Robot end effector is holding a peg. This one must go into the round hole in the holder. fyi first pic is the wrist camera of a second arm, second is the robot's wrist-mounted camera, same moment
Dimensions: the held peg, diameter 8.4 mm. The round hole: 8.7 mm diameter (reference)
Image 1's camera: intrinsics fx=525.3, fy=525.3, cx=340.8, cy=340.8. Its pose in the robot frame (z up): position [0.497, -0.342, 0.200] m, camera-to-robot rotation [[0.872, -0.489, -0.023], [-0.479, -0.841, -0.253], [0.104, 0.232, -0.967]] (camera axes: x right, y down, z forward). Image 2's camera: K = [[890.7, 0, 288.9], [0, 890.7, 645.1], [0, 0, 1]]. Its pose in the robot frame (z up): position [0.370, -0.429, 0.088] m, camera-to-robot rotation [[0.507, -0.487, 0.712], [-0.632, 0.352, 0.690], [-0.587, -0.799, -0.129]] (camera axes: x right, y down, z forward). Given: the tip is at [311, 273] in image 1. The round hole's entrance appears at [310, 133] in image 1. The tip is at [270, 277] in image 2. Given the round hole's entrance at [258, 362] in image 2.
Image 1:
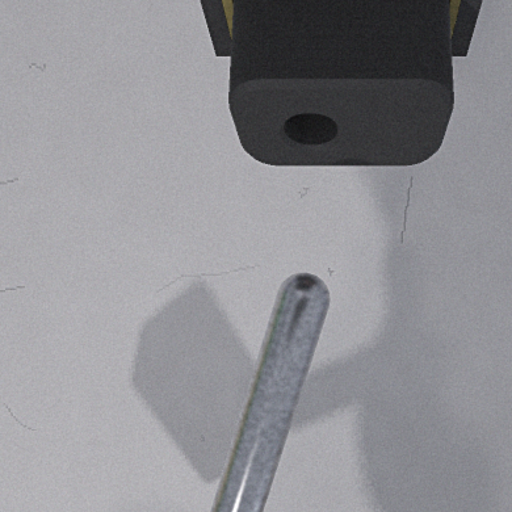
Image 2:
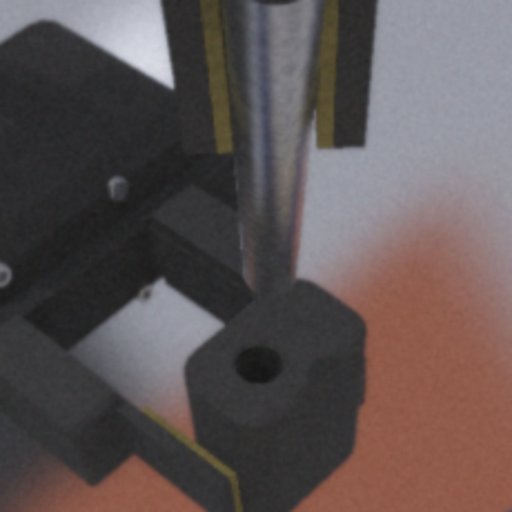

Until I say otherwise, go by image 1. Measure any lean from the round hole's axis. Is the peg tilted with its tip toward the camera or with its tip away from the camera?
It's tilted 22° with its tip toward the camera.

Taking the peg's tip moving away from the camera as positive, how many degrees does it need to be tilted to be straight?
22°

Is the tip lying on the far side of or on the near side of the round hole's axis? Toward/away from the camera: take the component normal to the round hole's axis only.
Far side

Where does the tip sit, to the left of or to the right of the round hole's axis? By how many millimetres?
0.4 mm right

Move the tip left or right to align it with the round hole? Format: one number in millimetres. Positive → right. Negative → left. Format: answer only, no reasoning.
-0.4

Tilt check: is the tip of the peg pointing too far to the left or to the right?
right
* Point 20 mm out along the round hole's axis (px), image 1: [309, 252]
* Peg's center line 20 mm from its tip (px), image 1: [274, 392]
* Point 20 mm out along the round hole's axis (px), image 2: [253, 277]
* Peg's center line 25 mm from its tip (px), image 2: [270, 212]
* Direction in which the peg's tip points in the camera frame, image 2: [-0.03, -0.08, 1.00]
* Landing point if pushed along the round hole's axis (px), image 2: [273, 372]
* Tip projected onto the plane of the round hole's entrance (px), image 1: [313, 146]
